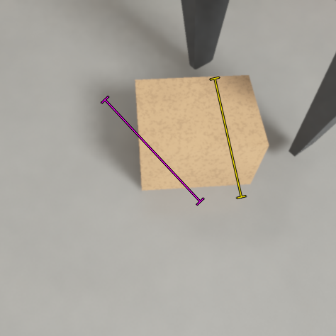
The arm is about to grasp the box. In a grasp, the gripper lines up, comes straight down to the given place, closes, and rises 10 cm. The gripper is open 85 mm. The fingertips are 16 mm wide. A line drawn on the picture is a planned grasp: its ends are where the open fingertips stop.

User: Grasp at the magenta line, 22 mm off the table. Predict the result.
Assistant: It slips out as the fingers close.
